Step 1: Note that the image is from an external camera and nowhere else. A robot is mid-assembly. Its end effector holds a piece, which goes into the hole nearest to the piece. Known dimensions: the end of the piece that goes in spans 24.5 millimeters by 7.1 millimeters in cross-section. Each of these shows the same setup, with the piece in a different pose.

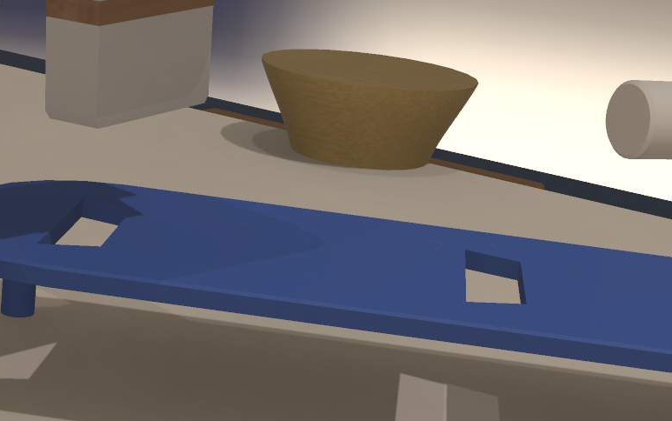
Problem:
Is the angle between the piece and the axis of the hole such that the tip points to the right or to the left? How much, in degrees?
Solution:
Right, 3°

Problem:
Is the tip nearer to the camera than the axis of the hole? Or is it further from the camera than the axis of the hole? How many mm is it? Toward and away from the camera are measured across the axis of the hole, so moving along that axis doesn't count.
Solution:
Nearer, 1.3 mm

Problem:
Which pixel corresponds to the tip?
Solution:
(135, 108)

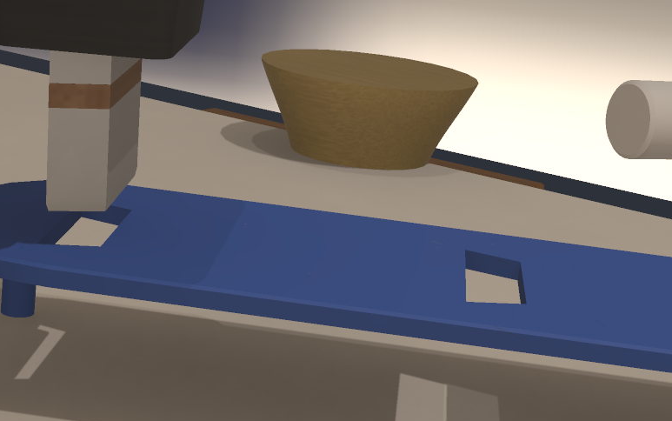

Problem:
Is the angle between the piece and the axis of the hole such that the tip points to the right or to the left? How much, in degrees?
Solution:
Right, 2°

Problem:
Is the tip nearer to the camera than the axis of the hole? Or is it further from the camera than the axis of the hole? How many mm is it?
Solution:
Nearer, 2.0 mm

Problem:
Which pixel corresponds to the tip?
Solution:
(95, 190)

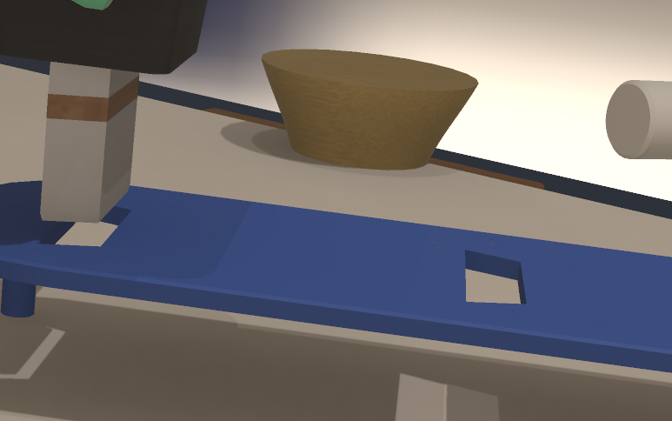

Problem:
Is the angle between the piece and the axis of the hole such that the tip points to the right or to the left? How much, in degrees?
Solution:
0°

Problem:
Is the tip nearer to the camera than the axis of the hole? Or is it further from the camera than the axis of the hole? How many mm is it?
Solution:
Further, 0.1 mm

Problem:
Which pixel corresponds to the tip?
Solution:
(88, 203)

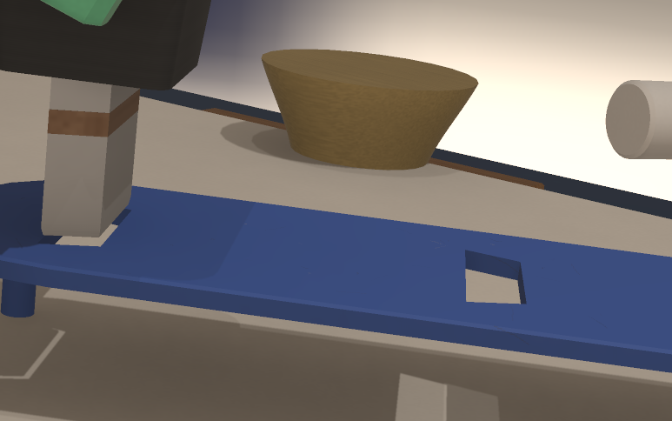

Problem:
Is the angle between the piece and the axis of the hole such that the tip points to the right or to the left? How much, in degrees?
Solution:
0°

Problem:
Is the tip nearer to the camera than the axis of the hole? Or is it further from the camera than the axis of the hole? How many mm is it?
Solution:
0.0 mm

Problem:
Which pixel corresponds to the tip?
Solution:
(89, 216)

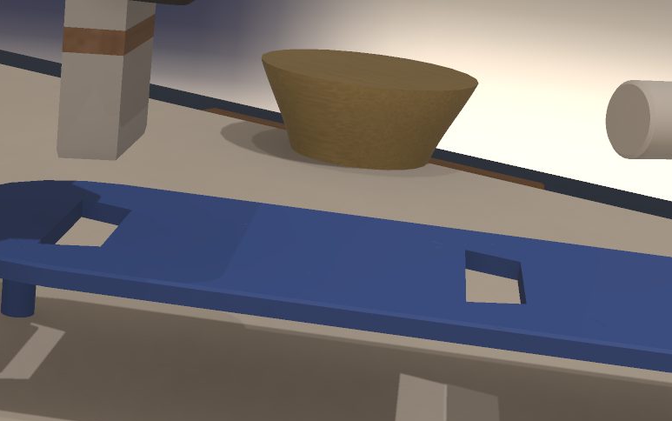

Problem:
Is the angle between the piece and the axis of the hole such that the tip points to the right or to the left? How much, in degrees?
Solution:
Right, 1°

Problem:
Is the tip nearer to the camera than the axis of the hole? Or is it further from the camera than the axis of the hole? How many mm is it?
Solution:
Nearer, 1.9 mm

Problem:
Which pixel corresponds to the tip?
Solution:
(105, 143)

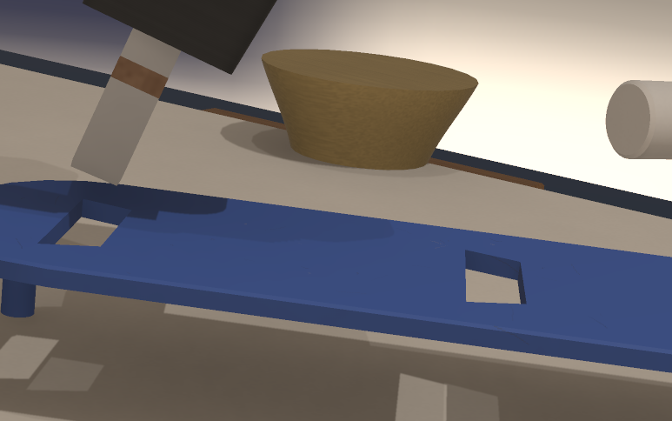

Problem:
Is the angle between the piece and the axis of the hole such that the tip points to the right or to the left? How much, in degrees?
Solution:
Left, 20°

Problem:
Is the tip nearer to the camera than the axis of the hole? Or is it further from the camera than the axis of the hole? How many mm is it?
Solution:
Further, 15.2 mm

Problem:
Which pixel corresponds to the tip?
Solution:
(97, 169)

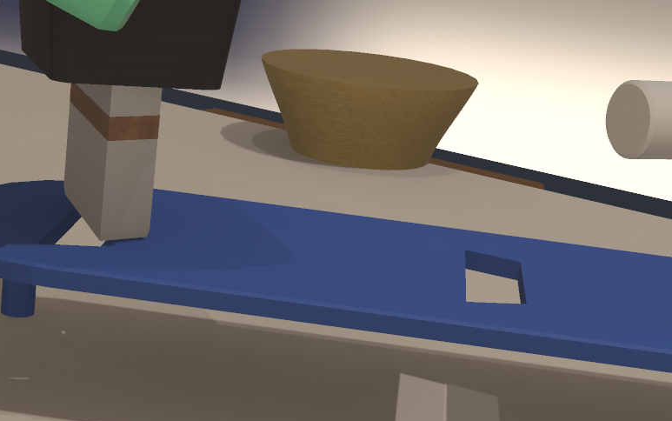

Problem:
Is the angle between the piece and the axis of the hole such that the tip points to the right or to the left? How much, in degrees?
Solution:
0°

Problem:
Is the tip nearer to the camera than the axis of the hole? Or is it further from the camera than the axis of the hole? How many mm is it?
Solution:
Further, 2.4 mm

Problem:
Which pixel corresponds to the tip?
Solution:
(106, 217)

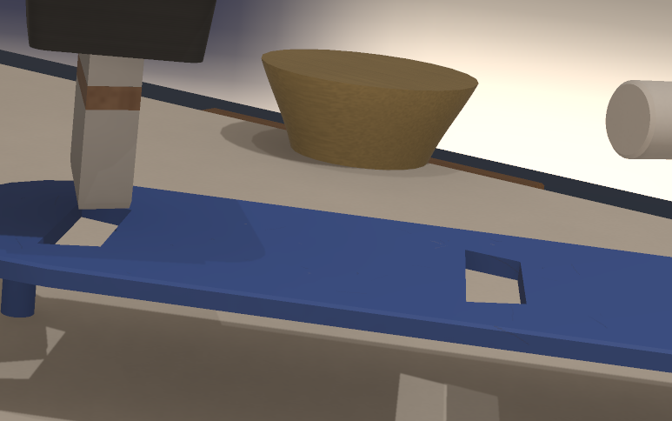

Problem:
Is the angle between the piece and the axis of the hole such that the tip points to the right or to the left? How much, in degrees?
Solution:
0°

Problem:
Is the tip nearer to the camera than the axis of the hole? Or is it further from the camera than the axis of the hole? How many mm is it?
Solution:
Further, 5.7 mm

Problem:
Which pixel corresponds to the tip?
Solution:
(99, 188)
